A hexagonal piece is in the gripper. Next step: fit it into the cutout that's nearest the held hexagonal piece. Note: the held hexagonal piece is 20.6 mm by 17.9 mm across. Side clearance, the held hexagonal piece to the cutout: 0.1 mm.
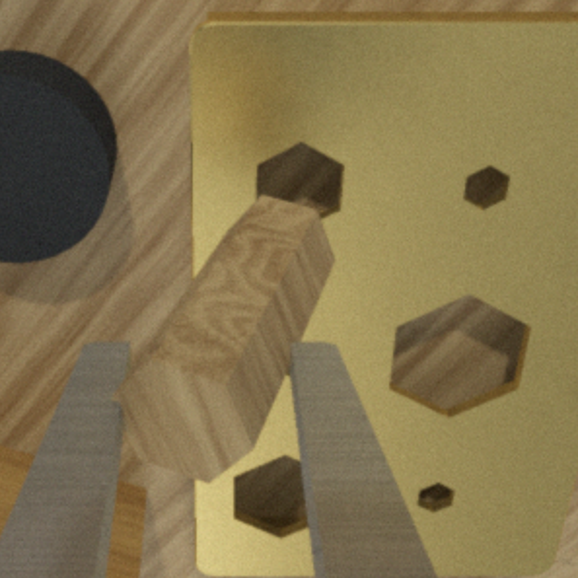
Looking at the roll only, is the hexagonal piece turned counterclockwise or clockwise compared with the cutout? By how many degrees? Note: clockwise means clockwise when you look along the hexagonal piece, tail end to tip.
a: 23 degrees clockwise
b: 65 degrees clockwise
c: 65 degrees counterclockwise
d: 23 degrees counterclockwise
d

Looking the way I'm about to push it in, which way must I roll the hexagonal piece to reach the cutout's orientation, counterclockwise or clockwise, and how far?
Clockwise, 23°.

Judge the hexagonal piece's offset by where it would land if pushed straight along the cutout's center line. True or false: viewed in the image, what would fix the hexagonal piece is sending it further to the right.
True

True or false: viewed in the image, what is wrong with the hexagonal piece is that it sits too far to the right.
False

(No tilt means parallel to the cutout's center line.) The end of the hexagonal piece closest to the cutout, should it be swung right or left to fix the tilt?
It should be swung left.

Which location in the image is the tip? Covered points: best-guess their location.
[281, 244]

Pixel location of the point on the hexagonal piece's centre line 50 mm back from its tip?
[183, 417]

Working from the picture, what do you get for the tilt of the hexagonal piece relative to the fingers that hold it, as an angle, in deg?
19 degrees

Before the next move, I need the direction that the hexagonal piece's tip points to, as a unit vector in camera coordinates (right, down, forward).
[0.33, -0.44, 0.84]

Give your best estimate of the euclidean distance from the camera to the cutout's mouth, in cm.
17.9 cm

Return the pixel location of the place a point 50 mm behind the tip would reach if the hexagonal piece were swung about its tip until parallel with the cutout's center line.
[309, 430]

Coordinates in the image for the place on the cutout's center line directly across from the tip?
[311, 244]

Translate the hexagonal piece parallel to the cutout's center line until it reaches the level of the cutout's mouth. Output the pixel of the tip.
[272, 188]
